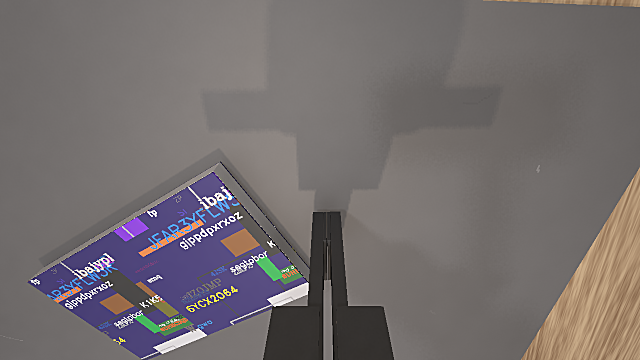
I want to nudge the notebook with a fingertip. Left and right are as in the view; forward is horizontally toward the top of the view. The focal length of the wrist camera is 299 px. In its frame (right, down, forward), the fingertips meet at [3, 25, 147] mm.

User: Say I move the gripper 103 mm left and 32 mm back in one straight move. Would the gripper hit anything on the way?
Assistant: Yes

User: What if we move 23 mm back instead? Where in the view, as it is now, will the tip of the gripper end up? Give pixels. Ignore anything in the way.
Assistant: [326, 266]

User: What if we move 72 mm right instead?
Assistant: [475, 232]
